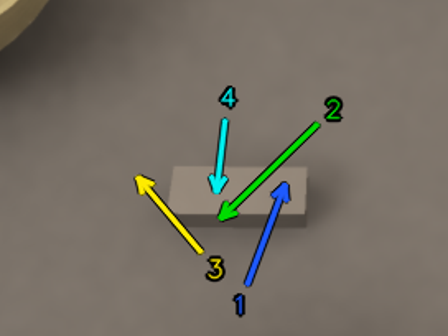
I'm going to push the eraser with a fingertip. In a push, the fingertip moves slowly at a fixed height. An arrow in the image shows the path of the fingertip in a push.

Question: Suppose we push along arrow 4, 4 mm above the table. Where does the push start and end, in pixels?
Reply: From (224, 120) to (216, 190)

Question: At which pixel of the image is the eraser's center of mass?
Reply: (240, 197)

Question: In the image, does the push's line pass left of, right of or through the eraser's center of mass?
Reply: Left of it

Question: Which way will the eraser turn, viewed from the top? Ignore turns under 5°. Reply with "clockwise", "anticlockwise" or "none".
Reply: anticlockwise
